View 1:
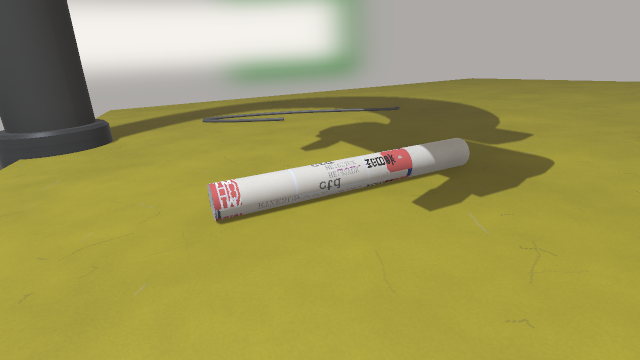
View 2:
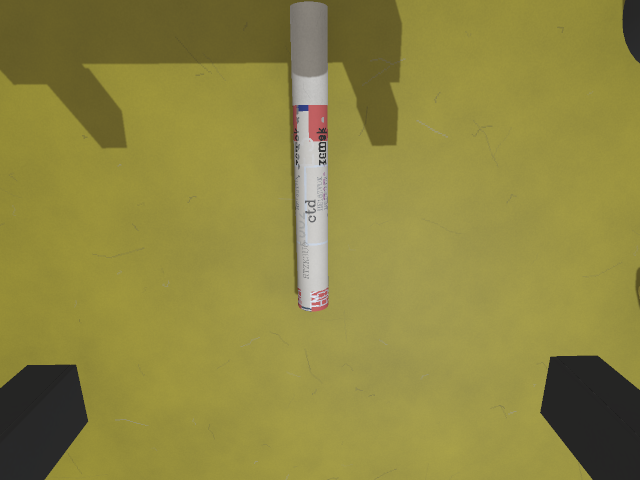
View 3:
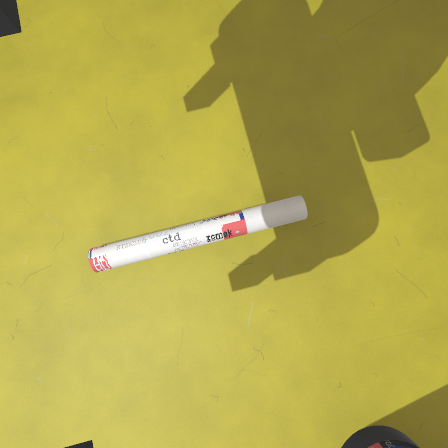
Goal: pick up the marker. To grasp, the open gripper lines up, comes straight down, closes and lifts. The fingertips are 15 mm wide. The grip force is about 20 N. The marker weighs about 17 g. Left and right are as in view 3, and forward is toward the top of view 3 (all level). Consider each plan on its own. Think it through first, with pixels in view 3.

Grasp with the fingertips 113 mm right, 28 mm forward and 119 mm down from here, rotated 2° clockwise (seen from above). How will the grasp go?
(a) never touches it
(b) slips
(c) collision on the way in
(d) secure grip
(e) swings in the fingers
Open fingertips: (296, 135) and (338, 285)
Their height above the table: 3 mm
Way in: clear.
Between the pads: nothing. They close 3 mm to the side of it.
Answer: a

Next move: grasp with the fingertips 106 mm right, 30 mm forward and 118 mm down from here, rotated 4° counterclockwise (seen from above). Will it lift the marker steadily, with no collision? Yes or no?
Open fingertips: (279, 134) and (333, 280)
Their height above the table: 4 mm
Way in: clear.
The fingers overlap it by 12 mm from their tips.
Width at the pads: 16 mm
Once gripped, the pads press on it head-on.
Weight: about 17 g
Center of mass: (200, 233), 69 mm horizontally from the middle of where it's gripped
The pads can hold that.
Answer: Yes

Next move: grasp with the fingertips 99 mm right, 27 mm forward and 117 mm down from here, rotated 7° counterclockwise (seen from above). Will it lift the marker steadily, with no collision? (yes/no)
Open fingertips: (266, 138) and (328, 283)
Their height above the table: 5 mm
Way in: clear.
The fingers overlap it by 11 mm from their tips.
Width at the pads: 16 mm
Once gripped, the pads press on it head-on.
Weight: about 17 g
Center of mass: (200, 233), 66 mm horizontally from the middle of where it's gripped
The pads can hold that.
Answer: yes

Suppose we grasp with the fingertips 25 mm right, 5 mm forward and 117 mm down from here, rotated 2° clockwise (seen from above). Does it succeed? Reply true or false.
Open fingertips: (170, 166) and (203, 322)
Their height above the table: 5 mm
Way in: clear.
The fingers overlap it by 11 mm from their tips.
Width at the pads: 16 mm
Once gripped, the pads press on it head-on.
Weight: about 17 g
Center of mass: (200, 233), 10 mm horizontally from the middle of where it's gripped
The pads can hold that.
Answer: true
